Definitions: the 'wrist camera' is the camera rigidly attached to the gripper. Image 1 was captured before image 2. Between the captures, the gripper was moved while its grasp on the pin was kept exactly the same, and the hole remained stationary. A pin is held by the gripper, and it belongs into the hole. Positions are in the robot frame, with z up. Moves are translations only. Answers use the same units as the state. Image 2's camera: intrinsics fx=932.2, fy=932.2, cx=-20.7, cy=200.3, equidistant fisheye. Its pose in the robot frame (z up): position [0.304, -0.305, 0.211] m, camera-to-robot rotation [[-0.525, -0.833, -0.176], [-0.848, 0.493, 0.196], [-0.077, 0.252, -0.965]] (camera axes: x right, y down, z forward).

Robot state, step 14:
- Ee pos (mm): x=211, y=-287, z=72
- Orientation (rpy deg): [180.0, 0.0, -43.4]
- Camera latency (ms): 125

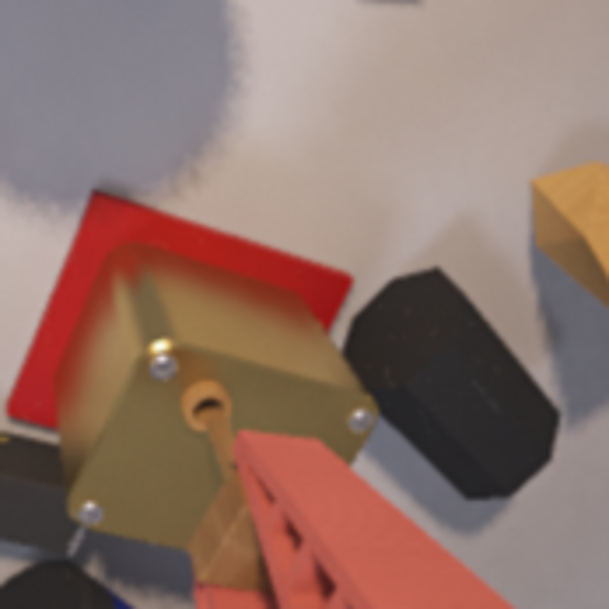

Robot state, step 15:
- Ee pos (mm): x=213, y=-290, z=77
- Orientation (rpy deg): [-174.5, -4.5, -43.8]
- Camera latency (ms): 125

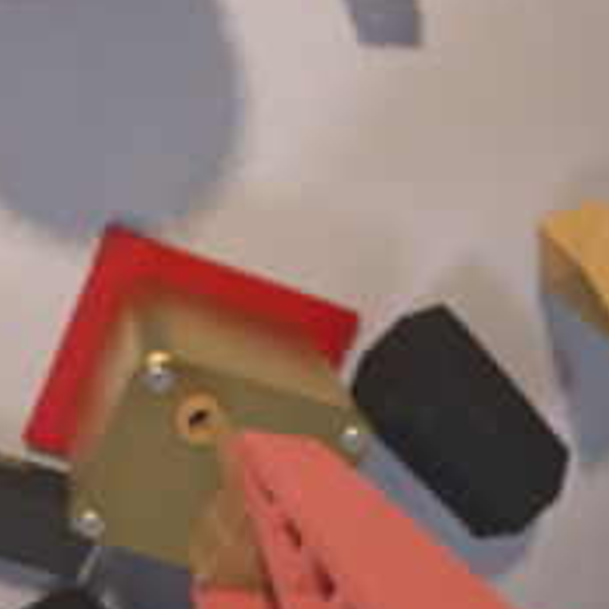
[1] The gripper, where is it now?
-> x=213, y=-290, z=77
